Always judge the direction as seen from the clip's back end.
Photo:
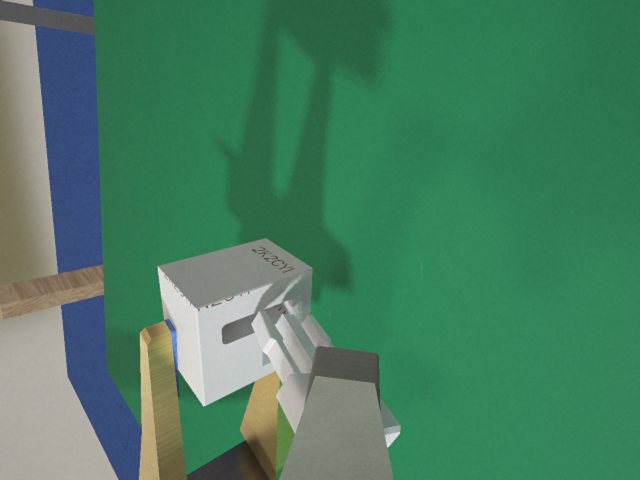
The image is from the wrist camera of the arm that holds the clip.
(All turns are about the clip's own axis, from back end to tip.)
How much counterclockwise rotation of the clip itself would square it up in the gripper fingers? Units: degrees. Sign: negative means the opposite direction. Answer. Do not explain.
+24
